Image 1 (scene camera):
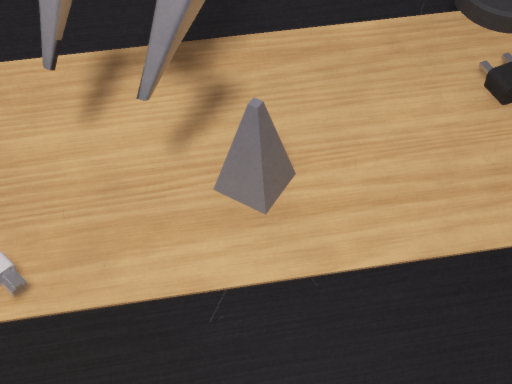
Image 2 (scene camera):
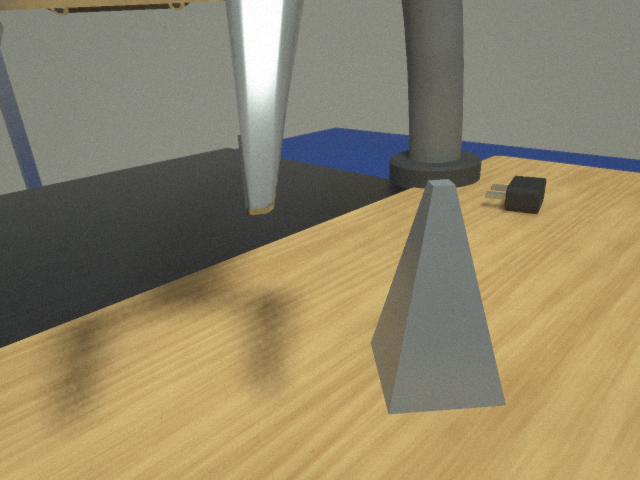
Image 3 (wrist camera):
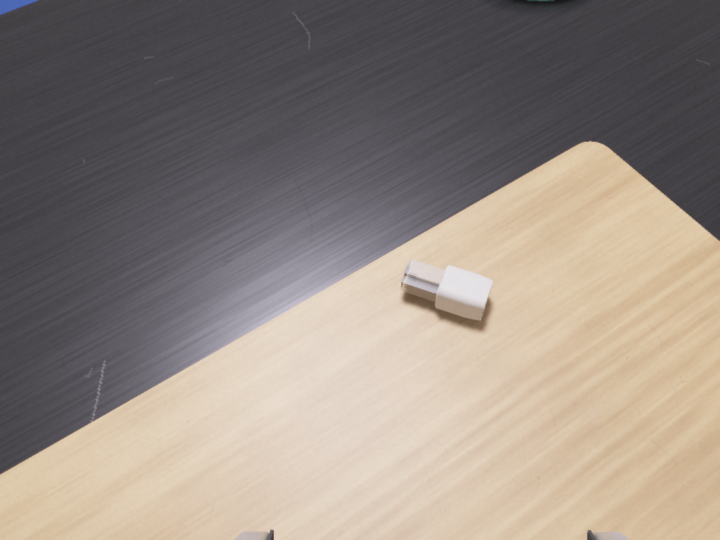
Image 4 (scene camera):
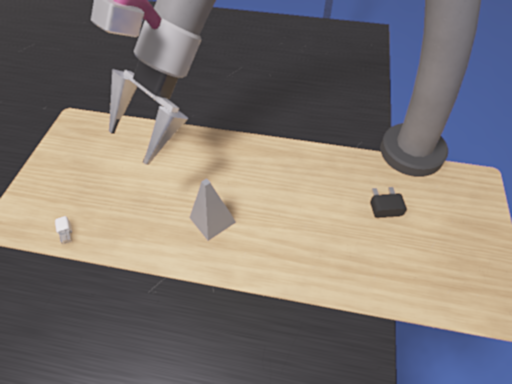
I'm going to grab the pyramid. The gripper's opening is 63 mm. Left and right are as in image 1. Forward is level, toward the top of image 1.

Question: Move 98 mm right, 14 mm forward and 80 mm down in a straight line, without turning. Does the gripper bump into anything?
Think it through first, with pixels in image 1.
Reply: Path of the gripper's tip: (94, 84) to (248, 150)
Height above the table: 89 mm to 9 mm
After 72 mm, a finger hits the pyramid at (237, 138).
Answer: Yes.
